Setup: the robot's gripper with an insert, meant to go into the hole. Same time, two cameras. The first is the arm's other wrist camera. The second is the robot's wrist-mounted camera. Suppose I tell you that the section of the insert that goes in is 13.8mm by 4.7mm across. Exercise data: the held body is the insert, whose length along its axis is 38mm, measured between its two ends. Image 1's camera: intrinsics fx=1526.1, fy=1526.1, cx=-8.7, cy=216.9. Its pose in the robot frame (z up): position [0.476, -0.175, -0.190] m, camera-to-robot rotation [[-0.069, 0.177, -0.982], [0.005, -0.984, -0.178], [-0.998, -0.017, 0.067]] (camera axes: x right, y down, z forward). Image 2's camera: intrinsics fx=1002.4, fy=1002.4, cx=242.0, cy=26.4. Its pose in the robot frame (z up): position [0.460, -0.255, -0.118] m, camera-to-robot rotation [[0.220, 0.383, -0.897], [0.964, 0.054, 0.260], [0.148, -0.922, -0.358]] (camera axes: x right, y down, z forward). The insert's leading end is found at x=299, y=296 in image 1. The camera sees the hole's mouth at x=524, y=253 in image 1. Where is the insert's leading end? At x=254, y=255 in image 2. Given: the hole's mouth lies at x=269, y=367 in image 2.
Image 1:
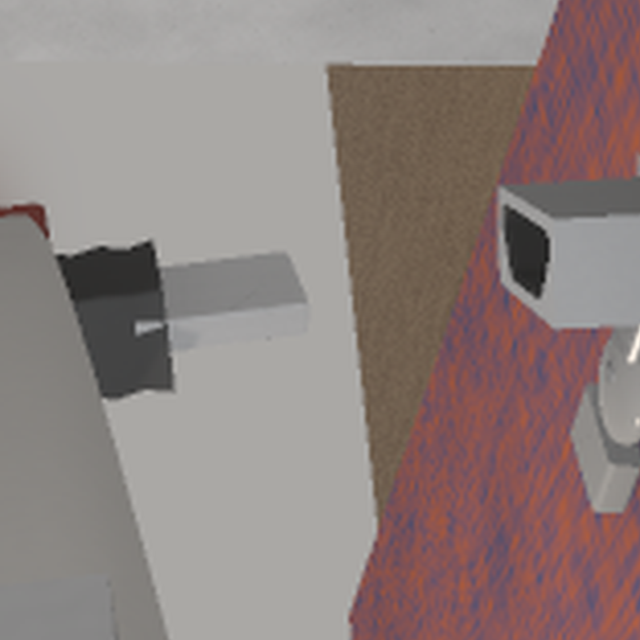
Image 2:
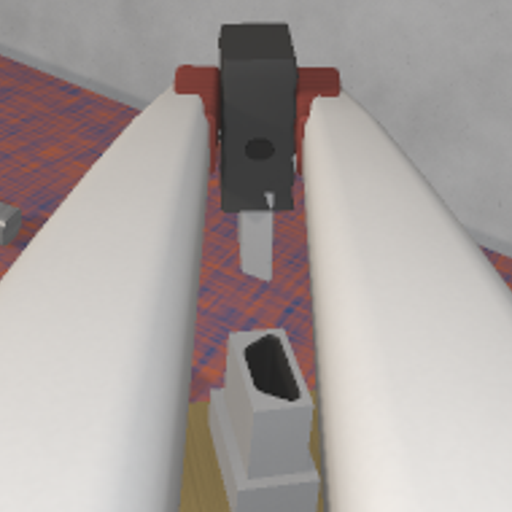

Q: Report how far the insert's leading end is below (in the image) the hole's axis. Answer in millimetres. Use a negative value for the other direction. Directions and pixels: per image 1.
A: 2.9

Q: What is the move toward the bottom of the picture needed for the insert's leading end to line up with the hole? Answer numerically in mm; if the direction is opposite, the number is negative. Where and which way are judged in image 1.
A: -2.9

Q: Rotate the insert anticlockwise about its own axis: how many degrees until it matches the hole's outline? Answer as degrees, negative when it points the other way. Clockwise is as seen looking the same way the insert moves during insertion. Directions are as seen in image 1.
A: 9

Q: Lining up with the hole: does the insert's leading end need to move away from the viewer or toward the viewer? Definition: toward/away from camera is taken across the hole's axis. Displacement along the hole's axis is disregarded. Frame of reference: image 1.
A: Toward

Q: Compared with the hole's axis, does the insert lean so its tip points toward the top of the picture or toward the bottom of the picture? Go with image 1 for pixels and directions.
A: Up
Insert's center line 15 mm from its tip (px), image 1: x=146, y=316
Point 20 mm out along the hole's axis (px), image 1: x=310, y=265
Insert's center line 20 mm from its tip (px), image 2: x=255, y=149
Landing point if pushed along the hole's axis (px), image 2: x=244, y=358
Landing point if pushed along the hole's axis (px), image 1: x=517, y=284

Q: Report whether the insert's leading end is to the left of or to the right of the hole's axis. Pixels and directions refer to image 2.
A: Left

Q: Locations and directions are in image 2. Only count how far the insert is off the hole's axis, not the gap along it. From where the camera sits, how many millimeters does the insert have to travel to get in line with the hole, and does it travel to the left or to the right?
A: 4.3 mm, to the right
